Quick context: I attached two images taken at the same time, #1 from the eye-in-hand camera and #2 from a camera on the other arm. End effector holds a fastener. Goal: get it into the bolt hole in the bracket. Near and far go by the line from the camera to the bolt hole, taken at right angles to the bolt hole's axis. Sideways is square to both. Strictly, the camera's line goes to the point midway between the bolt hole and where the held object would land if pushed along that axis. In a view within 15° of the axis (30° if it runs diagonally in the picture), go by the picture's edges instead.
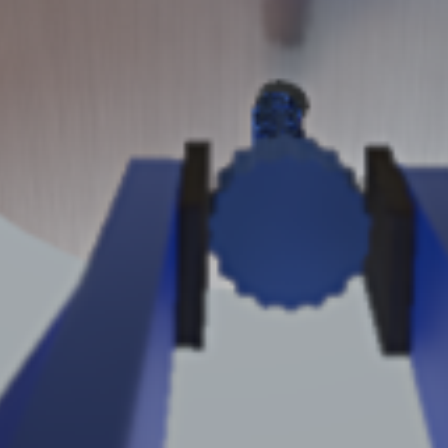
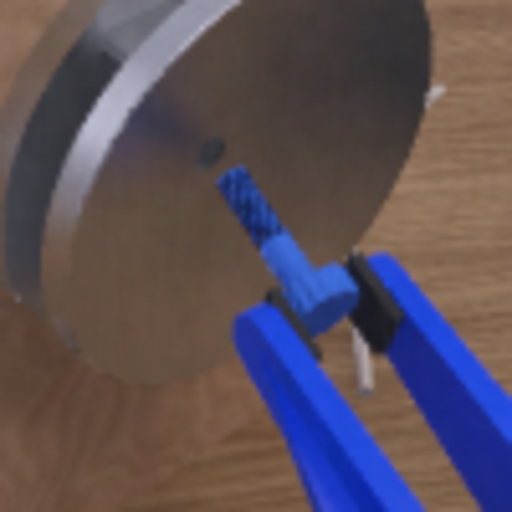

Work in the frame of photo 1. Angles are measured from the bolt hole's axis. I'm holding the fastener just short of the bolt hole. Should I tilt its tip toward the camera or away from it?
Toward the camera.
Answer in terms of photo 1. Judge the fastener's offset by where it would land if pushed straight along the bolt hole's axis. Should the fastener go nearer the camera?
No
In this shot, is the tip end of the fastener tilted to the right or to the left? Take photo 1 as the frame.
It's tilted to the left.
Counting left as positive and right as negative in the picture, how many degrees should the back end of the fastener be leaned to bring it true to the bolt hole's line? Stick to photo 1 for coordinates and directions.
7°
